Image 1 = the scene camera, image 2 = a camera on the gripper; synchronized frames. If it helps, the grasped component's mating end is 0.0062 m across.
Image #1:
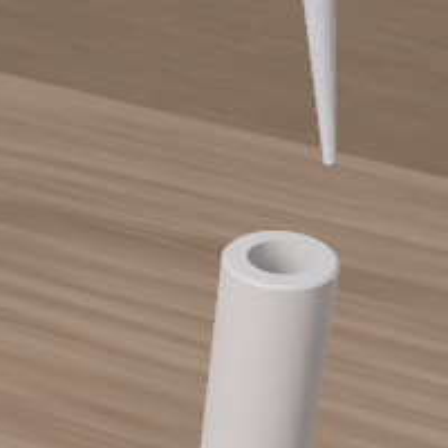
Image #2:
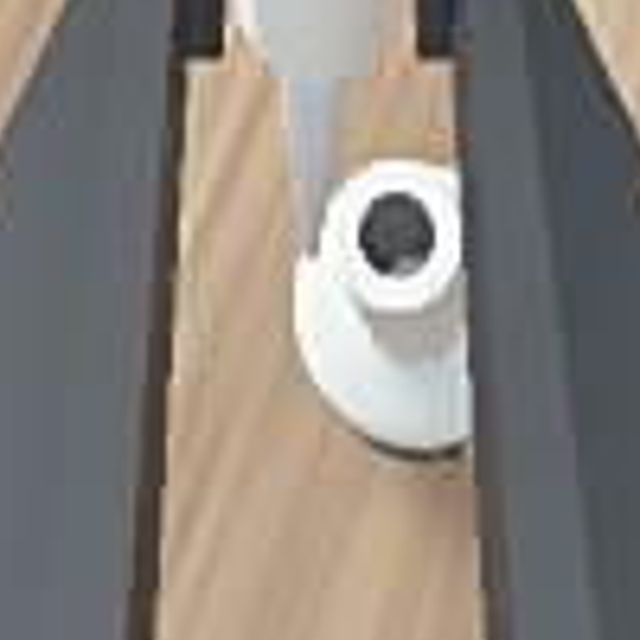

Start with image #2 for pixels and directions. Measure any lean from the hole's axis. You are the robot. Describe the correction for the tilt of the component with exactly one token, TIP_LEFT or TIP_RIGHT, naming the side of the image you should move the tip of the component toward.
TIP_RIGHT
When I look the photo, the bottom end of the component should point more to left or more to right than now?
right
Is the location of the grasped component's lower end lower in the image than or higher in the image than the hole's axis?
lower
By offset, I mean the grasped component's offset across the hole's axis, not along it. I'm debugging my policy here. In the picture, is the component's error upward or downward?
Downward
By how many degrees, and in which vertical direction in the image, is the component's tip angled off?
10° down
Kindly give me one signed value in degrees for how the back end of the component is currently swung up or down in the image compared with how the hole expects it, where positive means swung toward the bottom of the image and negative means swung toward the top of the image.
-10°
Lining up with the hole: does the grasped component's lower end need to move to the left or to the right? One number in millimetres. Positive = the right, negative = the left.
7
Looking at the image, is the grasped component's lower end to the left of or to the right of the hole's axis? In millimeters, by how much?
7 mm left
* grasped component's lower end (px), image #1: [330, 161]
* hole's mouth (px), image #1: [280, 257]
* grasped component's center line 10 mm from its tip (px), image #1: [323, 65]
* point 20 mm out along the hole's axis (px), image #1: [303, 82]
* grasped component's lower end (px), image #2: [312, 253]
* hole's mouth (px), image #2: [396, 234]
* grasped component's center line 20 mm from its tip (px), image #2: [313, 166]
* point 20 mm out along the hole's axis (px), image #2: [387, 202]
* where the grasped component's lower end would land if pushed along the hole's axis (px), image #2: [324, 274]
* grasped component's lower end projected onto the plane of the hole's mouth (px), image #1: [311, 290]
